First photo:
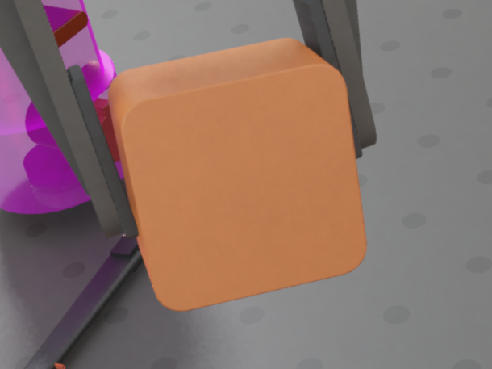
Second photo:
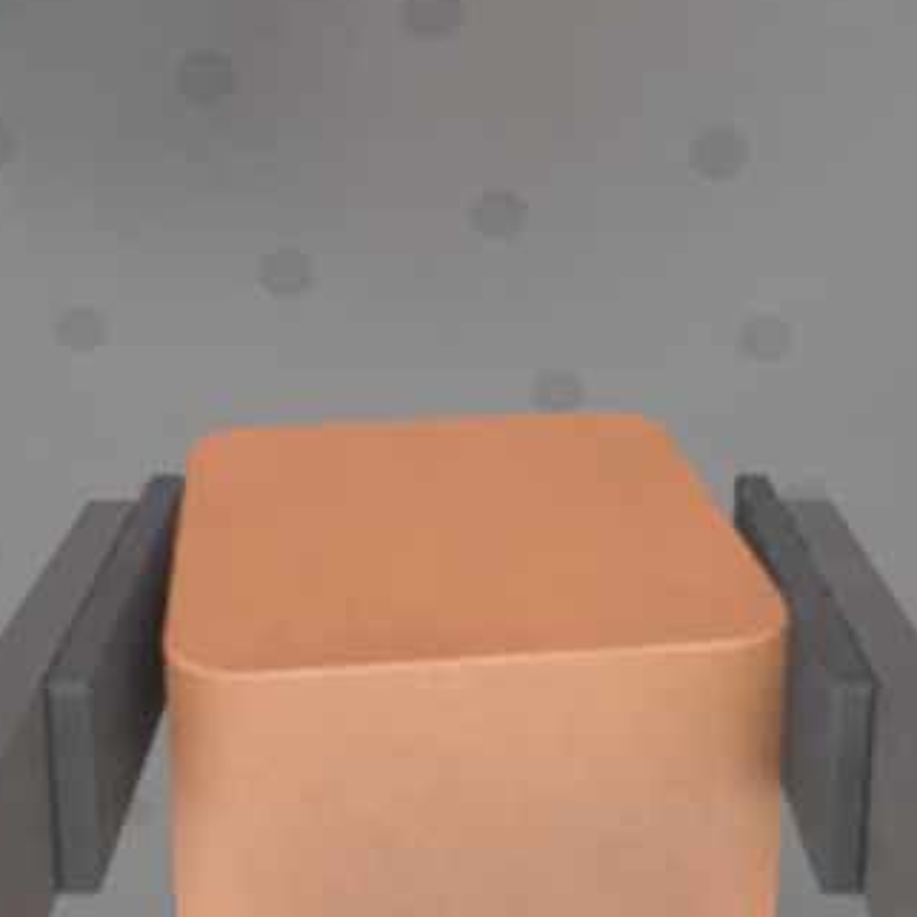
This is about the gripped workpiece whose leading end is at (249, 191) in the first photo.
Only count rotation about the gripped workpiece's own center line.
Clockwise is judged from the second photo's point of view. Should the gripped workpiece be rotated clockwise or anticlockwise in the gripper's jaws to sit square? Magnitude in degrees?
Clockwise, 7°
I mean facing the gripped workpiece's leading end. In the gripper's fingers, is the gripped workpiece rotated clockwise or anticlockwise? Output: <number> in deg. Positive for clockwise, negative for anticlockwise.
7
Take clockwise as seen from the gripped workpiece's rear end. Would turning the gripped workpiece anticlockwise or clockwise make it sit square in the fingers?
Clockwise
